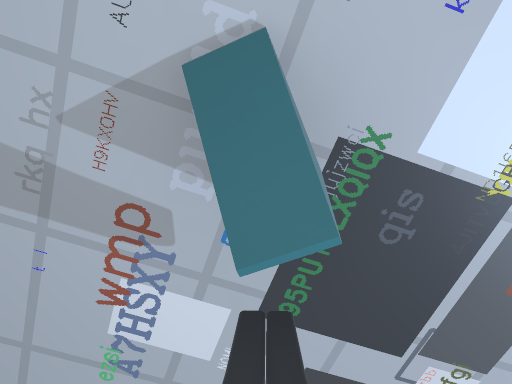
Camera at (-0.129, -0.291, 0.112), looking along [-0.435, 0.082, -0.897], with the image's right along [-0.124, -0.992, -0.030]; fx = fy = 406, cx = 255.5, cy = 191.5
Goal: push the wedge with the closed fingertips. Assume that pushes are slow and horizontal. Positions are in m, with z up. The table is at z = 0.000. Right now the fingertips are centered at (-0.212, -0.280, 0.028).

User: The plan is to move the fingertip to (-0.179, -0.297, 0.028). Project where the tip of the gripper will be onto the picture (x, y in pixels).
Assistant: (317, 219)

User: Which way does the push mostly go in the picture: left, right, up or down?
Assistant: up

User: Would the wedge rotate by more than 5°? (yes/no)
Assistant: yes
